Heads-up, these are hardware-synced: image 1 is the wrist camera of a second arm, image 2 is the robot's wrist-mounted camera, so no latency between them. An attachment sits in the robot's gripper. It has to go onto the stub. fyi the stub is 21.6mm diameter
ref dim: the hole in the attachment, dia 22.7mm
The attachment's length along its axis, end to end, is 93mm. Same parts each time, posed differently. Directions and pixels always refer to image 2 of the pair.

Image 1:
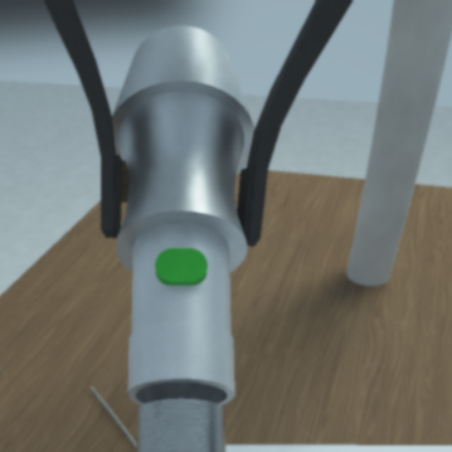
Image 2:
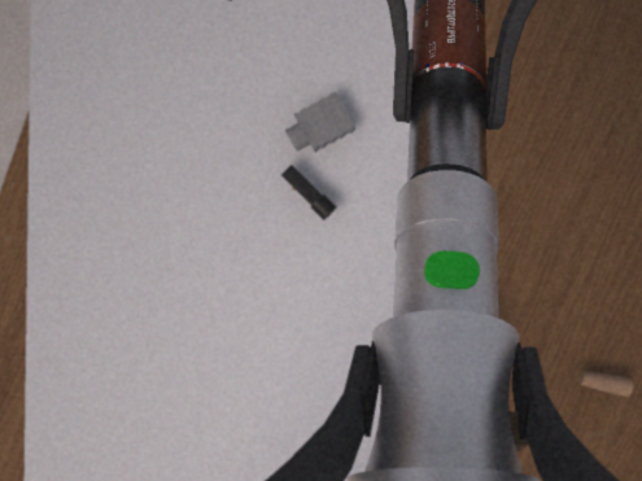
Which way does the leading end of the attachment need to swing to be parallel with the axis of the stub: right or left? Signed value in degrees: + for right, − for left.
0
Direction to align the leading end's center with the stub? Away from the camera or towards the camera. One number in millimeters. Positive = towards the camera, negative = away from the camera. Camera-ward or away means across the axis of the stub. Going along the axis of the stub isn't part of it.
0.0
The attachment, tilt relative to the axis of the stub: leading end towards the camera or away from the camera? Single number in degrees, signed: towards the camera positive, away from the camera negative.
0
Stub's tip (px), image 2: (447, 190)

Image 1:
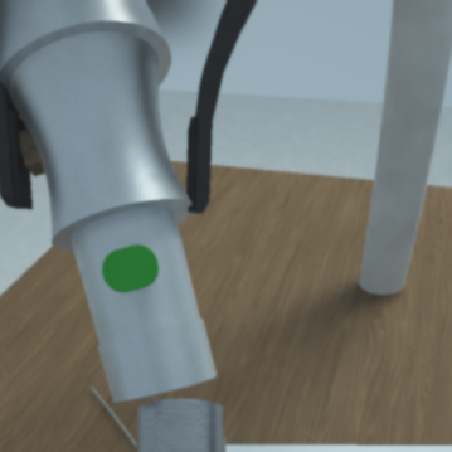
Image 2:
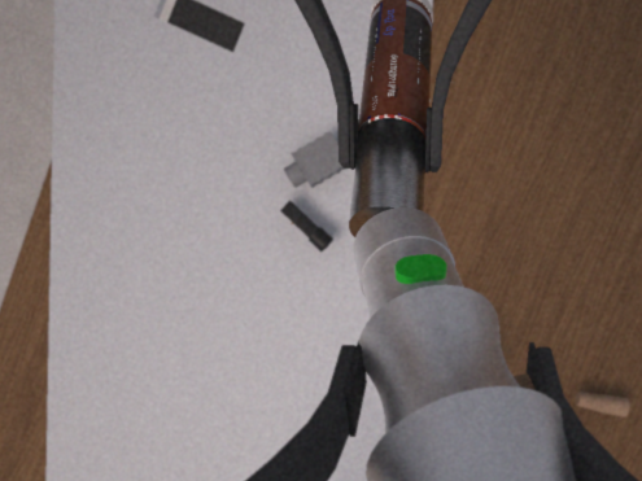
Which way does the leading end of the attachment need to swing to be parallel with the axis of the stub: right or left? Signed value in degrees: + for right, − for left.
13
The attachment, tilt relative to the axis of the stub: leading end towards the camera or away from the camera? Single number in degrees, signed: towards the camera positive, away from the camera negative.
-22
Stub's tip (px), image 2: (385, 229)
